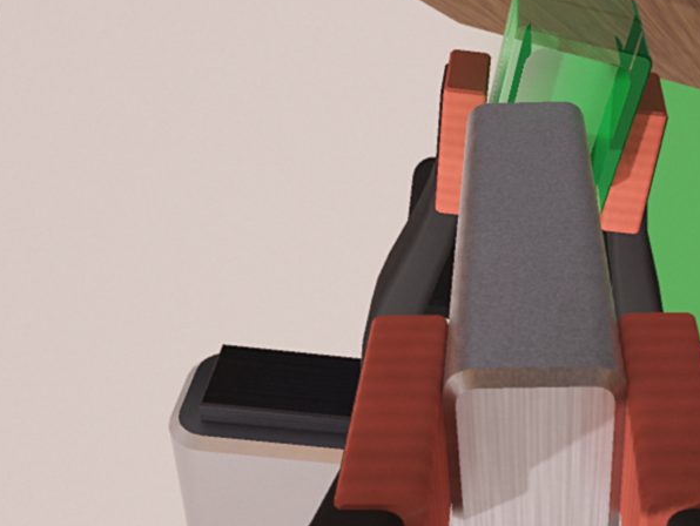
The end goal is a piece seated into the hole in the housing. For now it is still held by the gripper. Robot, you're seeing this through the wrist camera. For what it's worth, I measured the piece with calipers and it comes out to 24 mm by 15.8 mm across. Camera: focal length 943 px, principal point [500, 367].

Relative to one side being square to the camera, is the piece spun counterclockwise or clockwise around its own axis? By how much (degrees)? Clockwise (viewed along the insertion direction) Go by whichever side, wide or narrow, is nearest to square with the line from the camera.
1° clockwise
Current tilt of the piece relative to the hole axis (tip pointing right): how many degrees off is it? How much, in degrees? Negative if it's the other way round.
-1
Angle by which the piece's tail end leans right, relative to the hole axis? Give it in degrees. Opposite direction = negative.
1
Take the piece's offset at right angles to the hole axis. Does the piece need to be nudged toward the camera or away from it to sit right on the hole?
Away from it
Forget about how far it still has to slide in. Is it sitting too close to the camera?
Yes
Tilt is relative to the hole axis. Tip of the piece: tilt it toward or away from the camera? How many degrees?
Toward, 2°
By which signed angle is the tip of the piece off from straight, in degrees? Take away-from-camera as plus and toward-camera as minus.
+2°
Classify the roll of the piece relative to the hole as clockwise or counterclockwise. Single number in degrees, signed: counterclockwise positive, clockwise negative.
15
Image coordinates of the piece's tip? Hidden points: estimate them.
[526, 181]
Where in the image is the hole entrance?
[561, 131]
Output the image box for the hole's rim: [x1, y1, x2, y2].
[492, 43, 635, 209]
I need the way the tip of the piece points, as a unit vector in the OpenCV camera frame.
[0.01, -0.60, 0.80]
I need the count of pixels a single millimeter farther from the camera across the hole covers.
5.9
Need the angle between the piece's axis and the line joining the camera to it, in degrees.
26
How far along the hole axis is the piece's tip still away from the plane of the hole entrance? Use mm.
18.4 mm
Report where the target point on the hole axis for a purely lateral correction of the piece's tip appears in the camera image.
[564, 188]
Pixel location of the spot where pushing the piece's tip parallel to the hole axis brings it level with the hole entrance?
[526, 124]
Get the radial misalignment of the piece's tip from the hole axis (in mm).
5.6
